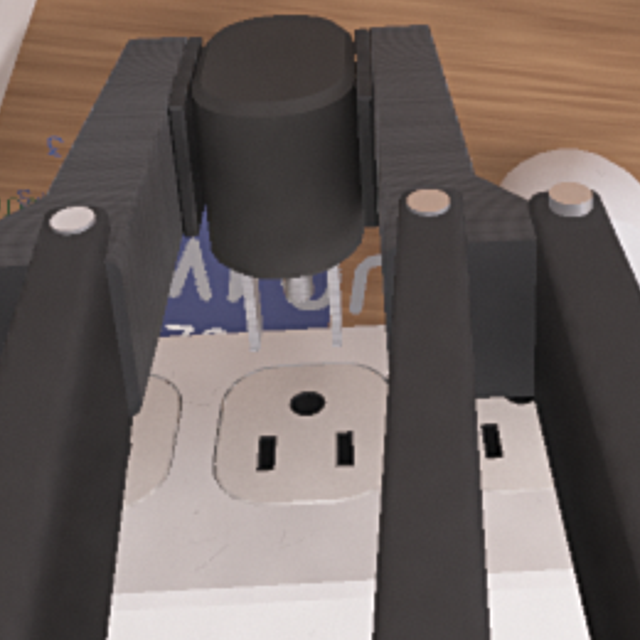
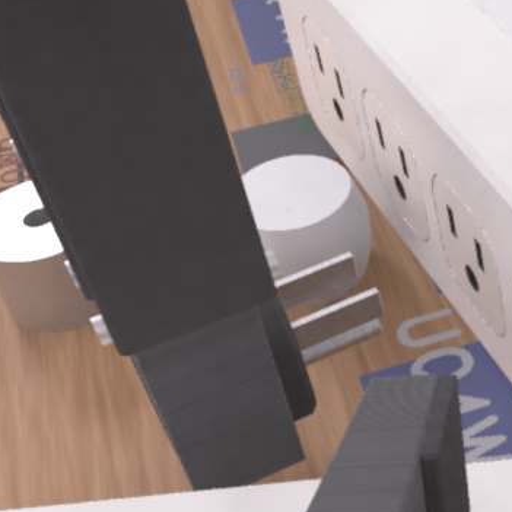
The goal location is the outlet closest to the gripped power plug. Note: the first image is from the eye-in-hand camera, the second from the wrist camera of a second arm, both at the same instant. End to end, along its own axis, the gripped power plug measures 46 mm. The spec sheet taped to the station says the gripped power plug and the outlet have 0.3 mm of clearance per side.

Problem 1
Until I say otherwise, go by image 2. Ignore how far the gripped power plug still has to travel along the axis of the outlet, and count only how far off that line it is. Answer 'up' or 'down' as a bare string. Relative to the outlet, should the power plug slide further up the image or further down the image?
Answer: up
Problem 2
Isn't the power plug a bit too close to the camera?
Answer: No
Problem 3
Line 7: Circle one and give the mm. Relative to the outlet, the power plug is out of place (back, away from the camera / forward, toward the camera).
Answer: Back, away from the camera, 0.9 mm
